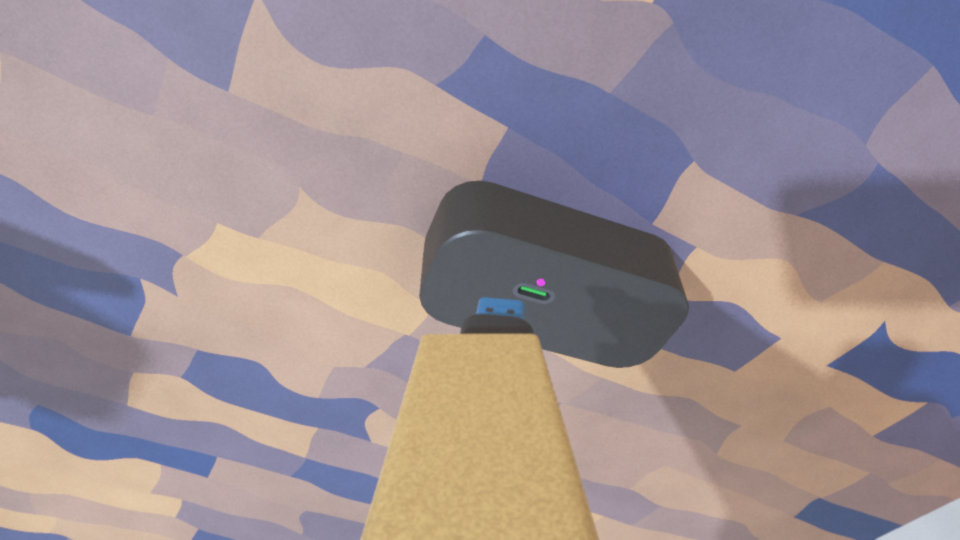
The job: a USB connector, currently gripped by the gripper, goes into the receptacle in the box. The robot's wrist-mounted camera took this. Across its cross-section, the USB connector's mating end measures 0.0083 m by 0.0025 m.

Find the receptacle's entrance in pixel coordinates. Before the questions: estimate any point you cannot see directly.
[533, 293]
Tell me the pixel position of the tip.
[501, 303]
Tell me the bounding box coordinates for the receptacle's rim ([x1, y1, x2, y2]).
[517, 286, 550, 300]
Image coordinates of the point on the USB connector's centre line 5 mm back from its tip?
[498, 322]
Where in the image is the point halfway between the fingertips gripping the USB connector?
[479, 374]
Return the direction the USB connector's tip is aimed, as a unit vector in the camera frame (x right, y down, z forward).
[0.13, -0.63, 0.77]
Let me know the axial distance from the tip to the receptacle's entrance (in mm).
36.7
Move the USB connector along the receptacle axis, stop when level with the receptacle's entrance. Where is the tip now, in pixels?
[497, 183]
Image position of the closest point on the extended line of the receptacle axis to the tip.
[544, 415]
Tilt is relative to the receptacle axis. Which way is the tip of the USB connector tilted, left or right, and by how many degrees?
Right, 7 degrees
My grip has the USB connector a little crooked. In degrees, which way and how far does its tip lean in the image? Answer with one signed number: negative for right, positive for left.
-7°
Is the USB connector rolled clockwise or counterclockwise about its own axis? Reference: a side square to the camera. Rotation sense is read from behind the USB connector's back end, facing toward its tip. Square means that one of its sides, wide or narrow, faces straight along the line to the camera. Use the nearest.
counterclockwise
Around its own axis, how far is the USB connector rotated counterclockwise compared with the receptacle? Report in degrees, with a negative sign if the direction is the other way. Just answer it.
21
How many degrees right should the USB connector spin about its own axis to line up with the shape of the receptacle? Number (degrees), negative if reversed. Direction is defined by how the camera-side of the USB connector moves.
21
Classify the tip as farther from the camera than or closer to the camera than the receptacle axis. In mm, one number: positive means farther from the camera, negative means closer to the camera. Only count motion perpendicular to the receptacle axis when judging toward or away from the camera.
-33.8
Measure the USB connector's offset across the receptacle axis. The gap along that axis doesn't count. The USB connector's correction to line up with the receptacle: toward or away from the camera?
Away
